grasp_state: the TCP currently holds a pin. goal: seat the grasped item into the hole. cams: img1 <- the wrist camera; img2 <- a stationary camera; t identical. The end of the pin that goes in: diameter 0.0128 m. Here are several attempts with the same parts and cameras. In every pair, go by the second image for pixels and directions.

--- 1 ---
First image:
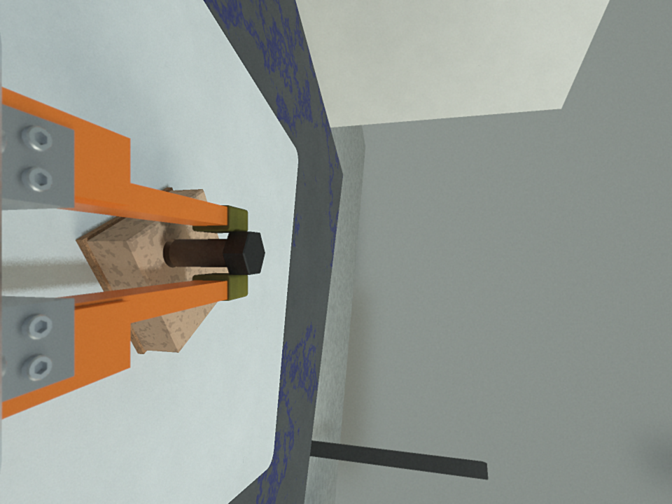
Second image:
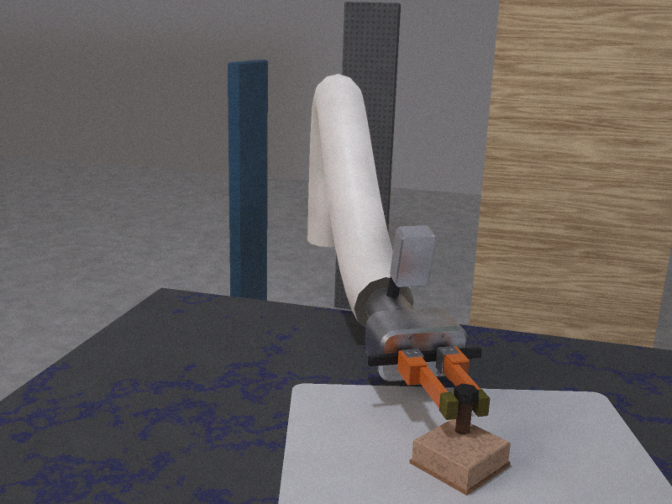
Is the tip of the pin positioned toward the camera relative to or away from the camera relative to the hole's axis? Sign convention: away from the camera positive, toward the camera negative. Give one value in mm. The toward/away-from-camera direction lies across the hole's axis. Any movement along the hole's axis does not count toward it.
0
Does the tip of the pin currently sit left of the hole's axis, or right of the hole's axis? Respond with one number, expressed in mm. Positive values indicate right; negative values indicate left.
0
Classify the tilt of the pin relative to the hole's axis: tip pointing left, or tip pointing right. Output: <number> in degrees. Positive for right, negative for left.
0
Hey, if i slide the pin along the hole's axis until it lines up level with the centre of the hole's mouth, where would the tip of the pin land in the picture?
(462, 430)

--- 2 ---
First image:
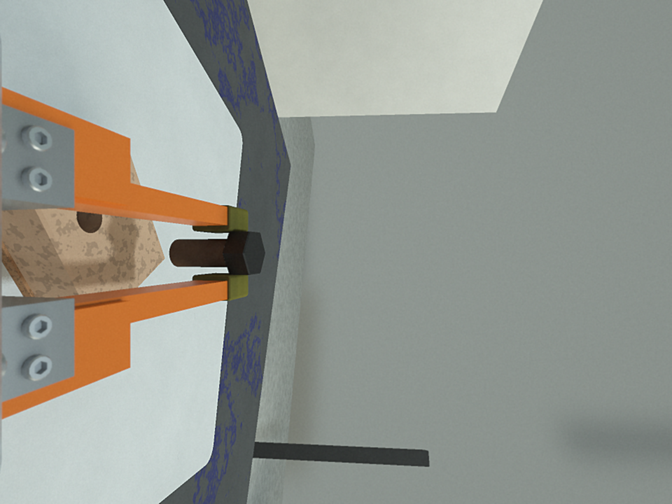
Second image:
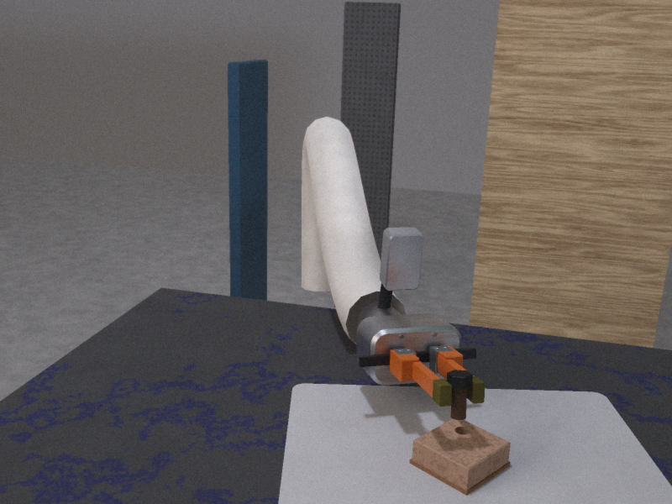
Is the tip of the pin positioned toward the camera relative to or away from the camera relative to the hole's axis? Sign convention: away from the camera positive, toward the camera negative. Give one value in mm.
-24
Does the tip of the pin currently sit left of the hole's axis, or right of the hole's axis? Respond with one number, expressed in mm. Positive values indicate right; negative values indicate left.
-4
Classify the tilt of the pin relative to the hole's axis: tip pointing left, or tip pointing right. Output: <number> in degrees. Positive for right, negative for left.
3
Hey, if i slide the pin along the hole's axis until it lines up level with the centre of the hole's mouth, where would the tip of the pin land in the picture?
(455, 444)

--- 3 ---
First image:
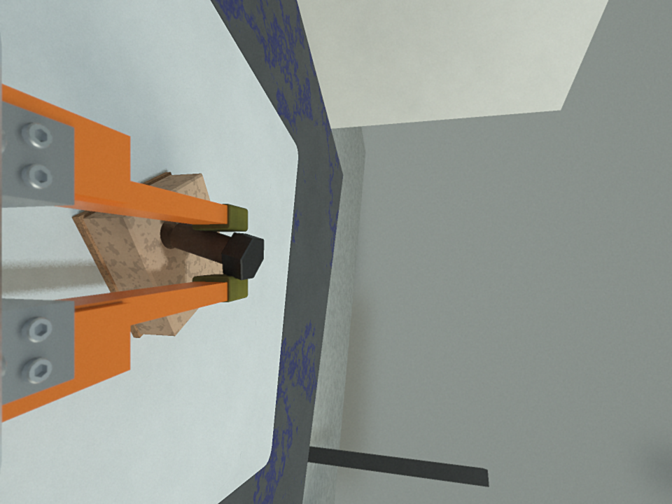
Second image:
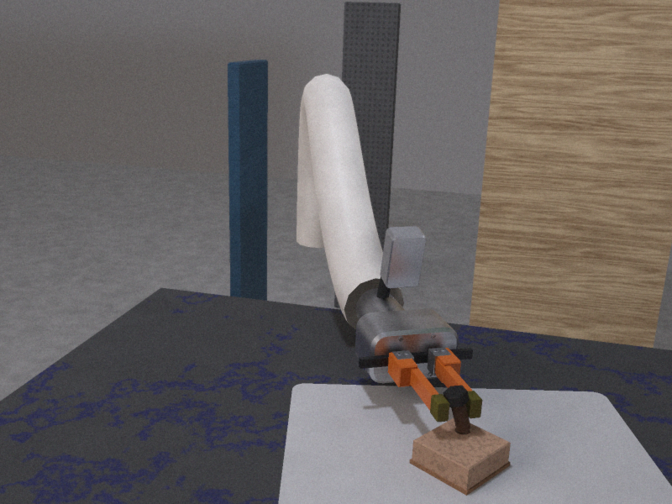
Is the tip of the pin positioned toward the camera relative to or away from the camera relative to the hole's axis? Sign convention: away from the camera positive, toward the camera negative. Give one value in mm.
-2
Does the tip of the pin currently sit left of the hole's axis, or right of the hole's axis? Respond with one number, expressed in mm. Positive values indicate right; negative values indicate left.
1
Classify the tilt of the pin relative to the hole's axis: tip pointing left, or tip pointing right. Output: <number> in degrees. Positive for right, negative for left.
15
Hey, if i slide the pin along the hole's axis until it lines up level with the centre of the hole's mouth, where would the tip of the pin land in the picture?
(463, 431)

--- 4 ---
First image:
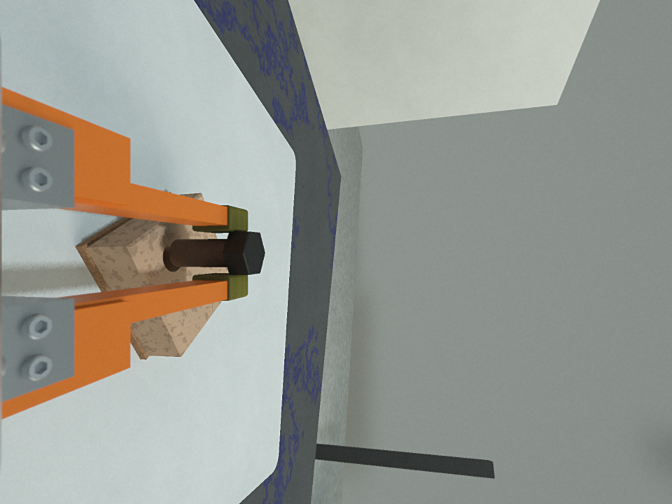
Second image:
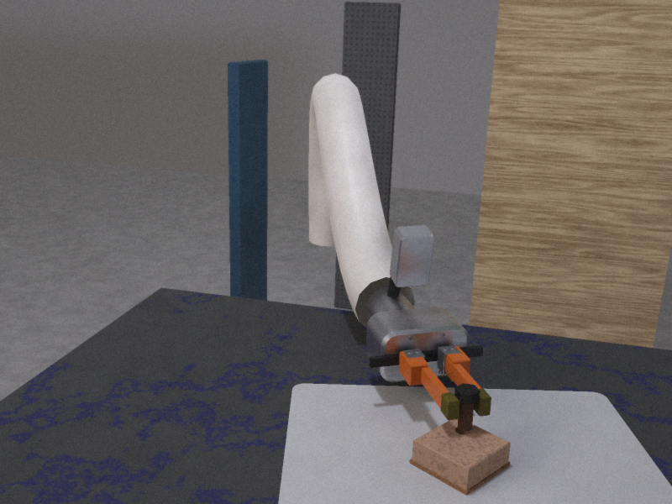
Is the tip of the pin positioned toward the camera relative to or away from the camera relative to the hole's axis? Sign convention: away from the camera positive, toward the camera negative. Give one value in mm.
1
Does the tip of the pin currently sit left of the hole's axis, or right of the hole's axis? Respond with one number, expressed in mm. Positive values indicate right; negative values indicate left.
2
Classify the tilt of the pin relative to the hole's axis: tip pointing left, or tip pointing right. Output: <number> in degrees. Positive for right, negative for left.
1
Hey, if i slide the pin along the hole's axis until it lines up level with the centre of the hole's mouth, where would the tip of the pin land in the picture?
(464, 430)

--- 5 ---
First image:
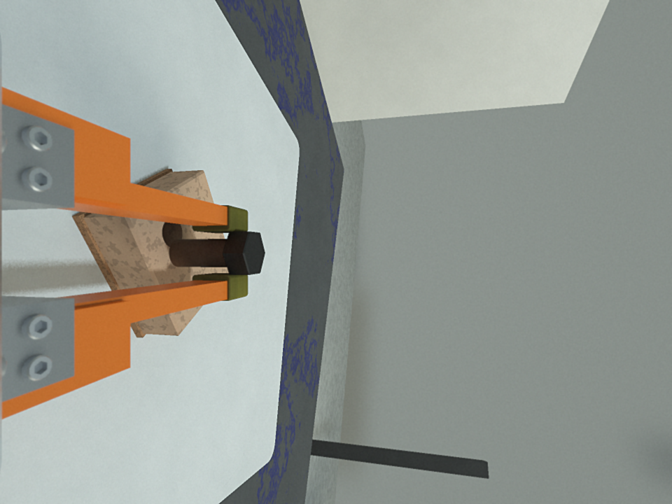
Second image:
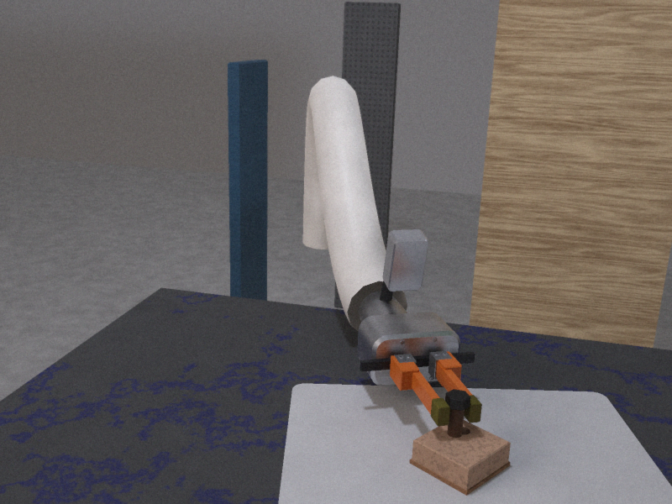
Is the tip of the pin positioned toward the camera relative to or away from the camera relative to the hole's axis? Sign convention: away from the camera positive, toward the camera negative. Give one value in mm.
-7
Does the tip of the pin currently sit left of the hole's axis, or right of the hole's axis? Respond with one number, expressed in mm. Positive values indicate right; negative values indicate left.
-7
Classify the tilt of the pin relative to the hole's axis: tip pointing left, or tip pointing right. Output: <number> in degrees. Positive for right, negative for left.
0
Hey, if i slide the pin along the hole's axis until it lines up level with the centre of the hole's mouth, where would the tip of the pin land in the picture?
(454, 434)
